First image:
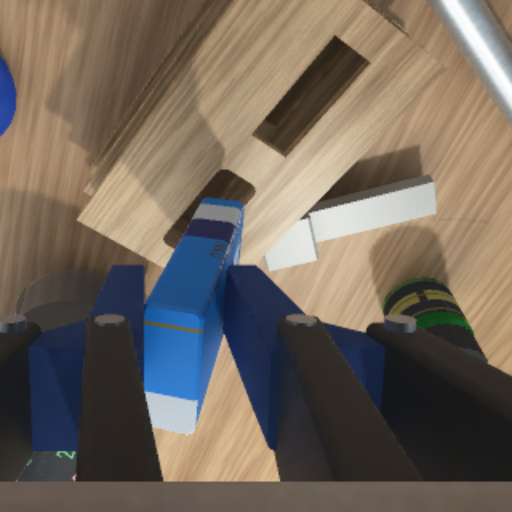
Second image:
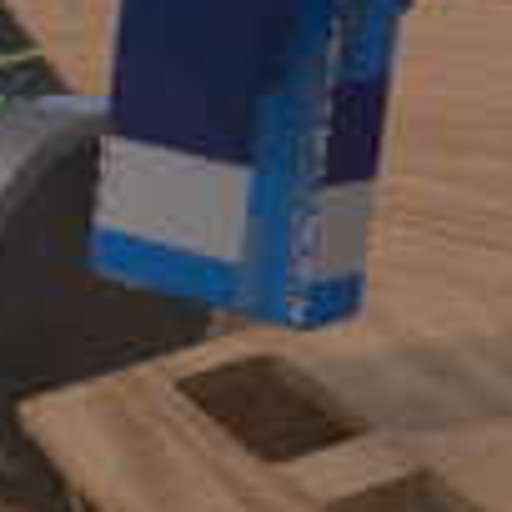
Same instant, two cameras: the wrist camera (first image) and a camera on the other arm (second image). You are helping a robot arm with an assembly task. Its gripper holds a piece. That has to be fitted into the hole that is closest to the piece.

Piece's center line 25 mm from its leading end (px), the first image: [202, 290]
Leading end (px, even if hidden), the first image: [219, 248]
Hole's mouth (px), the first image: [208, 215]

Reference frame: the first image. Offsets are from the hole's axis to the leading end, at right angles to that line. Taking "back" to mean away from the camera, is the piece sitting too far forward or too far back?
too far back

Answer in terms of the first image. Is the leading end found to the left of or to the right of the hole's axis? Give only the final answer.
Right
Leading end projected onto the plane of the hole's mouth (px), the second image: [245, 413]
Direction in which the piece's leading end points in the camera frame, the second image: [-0.14, 0.93, 0.34]
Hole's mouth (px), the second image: [268, 405]

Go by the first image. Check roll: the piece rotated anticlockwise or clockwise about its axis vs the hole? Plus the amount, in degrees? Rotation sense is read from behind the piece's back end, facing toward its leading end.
34° anticlockwise

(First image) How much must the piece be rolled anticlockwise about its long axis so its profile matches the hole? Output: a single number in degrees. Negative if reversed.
-34
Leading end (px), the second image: [222, 294]

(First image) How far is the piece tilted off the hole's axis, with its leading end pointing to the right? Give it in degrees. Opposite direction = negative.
12
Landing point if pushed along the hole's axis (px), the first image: [216, 220]
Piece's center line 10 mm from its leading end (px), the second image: [233, 206]
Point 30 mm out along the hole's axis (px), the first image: [213, 278]

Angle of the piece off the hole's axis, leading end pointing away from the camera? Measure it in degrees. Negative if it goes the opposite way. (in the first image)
12

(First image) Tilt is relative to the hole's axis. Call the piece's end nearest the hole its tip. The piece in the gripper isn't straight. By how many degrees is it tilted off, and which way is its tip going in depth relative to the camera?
12°, tip away from the camera
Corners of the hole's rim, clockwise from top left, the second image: [165, 382], [269, 349], [381, 430], [267, 468]
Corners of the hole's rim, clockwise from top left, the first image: [222, 165], [259, 189], [195, 260], [159, 240]

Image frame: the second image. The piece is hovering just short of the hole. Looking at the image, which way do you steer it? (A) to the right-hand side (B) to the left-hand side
A

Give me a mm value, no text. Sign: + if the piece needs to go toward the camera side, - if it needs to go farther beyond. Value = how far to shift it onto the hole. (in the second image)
-1.0

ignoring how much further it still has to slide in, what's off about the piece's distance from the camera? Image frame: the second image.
it's too close
